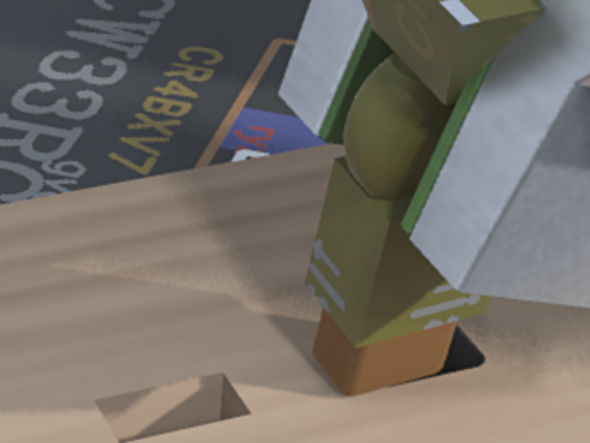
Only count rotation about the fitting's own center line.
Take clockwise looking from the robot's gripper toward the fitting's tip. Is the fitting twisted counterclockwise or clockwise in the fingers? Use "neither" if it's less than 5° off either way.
counterclockwise

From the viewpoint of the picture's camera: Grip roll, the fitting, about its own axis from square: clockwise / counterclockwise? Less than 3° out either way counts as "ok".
counterclockwise

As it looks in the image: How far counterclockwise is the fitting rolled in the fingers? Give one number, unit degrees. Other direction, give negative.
6
